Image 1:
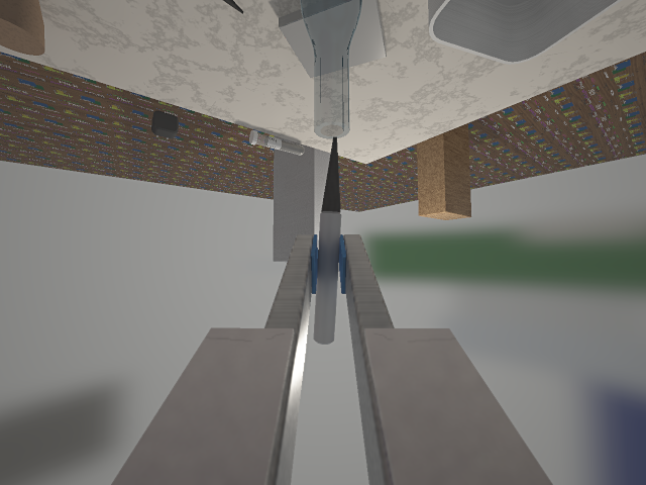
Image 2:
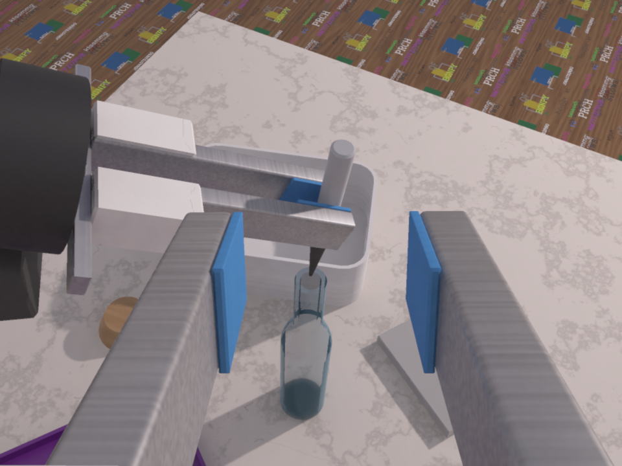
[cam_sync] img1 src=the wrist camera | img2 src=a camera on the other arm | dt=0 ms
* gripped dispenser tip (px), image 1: (335, 137)
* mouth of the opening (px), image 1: (331, 130)
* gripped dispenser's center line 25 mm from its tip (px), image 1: (332, 191)
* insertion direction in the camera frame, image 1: [0.00, -1.00, 0.06]
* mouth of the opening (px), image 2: (310, 280)
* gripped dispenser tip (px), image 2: (310, 274)
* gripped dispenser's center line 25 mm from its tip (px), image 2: (317, 247)
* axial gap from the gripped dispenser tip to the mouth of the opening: 3 mm
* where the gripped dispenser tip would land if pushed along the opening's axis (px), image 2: (310, 278)
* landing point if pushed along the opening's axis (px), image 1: (335, 131)

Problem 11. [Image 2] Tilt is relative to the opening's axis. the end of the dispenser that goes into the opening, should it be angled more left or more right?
right

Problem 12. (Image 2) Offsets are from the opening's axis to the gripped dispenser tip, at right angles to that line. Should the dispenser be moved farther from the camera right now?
No

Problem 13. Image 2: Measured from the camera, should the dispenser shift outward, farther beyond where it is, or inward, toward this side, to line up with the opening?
Inward

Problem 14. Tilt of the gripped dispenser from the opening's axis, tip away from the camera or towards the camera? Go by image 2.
away

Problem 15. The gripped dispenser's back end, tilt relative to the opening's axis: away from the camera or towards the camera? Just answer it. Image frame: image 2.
towards

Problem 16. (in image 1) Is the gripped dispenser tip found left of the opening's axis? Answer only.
no

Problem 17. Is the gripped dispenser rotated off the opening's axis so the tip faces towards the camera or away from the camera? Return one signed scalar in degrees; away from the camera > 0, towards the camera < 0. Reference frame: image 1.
-5

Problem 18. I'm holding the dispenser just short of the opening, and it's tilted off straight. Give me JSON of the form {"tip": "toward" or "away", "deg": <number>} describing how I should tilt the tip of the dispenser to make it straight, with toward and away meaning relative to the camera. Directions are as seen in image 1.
{"tip": "away", "deg": 5}

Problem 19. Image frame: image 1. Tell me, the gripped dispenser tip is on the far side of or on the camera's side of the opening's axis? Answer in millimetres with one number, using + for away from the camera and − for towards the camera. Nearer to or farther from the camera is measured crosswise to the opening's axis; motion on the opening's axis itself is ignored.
0

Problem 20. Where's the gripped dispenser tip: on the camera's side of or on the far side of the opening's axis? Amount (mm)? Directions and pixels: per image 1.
0 mm
